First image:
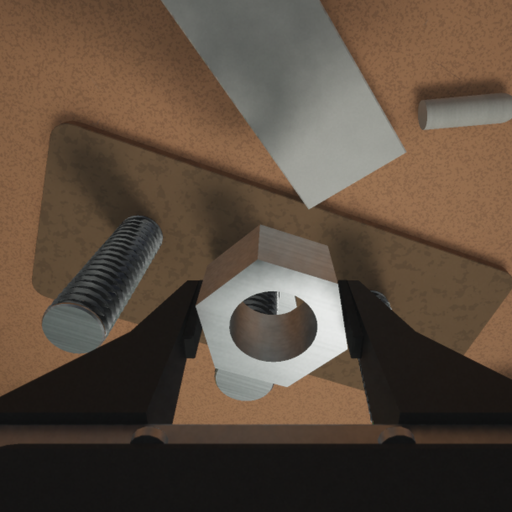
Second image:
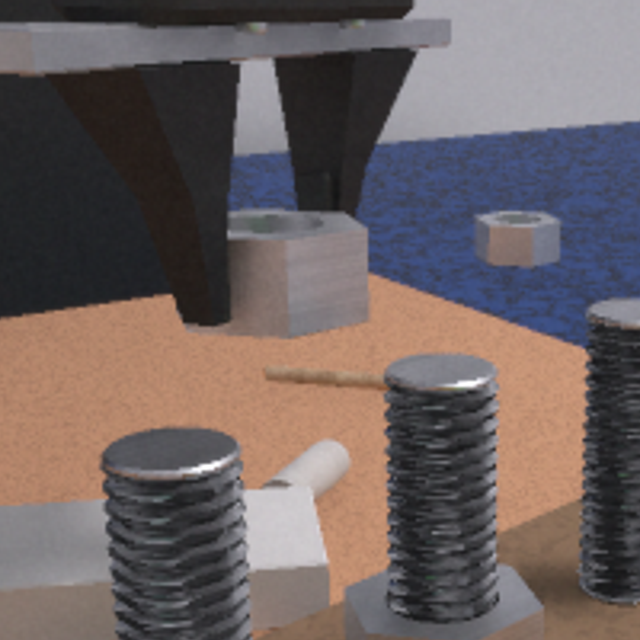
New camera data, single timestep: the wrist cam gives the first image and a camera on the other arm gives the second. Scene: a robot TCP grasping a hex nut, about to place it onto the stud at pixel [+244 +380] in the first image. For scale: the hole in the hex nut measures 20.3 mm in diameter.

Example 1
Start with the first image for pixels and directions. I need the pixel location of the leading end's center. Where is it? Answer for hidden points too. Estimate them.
(273, 284)

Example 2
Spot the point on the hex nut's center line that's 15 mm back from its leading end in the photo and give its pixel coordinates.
(273, 322)

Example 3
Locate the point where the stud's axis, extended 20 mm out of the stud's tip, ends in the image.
(236, 442)

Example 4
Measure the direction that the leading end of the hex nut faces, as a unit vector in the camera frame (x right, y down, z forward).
[0.00, -0.37, 0.93]

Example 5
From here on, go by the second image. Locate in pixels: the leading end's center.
(271, 316)

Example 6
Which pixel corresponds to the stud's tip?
(441, 367)

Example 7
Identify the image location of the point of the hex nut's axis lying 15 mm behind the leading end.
(268, 234)

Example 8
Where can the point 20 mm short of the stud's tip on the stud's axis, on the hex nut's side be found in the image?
(441, 251)

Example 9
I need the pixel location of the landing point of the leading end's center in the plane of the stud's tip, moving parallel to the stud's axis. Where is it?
(272, 328)

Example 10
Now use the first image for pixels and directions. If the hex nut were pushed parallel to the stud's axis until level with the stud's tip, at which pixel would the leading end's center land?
(273, 279)

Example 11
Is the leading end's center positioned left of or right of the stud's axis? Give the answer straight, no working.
Right

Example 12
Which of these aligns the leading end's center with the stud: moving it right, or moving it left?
Left

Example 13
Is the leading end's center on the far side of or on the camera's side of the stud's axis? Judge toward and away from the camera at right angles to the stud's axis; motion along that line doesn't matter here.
Camera's side

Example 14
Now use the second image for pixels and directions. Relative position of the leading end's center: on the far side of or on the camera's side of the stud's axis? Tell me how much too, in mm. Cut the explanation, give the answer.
Far side, 26.3 mm

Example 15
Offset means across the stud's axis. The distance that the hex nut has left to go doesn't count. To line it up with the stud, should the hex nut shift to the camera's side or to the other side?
the camera's side
